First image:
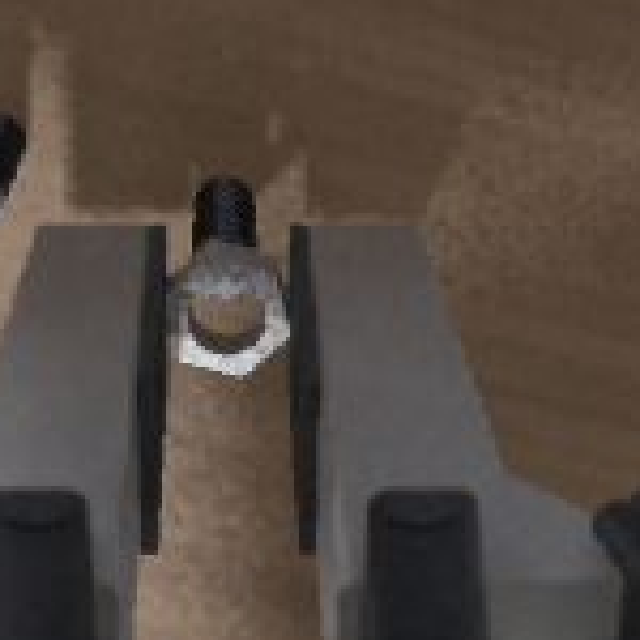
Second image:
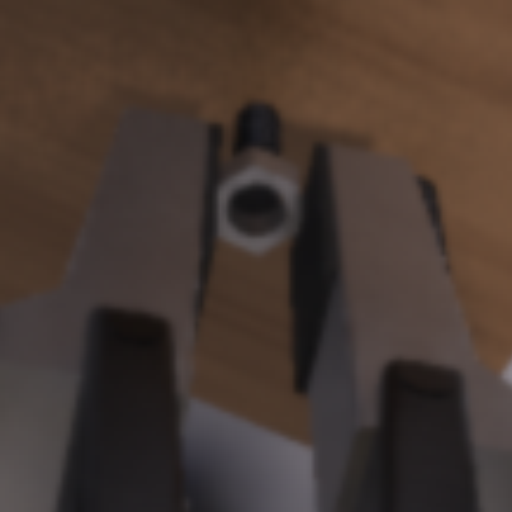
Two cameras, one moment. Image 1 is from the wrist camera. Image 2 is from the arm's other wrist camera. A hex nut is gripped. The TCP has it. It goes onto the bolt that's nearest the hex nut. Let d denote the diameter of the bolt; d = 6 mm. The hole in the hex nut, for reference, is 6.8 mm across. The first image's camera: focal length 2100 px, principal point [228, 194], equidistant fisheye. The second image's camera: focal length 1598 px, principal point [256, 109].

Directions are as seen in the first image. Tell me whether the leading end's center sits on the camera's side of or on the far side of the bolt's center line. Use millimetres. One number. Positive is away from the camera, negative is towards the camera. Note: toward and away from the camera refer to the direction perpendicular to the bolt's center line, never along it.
2.5
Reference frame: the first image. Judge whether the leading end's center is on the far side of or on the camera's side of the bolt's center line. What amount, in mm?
Far side, 2.5 mm
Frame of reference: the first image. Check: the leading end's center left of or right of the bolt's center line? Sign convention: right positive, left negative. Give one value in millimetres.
0.4
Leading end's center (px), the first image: [228, 297]
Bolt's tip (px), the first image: [224, 267]
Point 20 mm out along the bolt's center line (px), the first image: [223, 342]
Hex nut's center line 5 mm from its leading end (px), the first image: [226, 317]
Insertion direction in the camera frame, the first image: [0.00, -0.25, 0.97]
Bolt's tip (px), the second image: [254, 206]
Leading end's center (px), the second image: [255, 188]
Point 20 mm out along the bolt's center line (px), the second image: [250, 304]
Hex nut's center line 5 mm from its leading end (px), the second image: [256, 210]
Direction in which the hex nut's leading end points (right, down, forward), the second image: [-0.02, -0.42, 0.91]
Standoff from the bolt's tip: 0.4 mm
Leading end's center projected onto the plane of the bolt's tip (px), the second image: [255, 186]
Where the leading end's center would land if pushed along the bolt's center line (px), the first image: [228, 295]
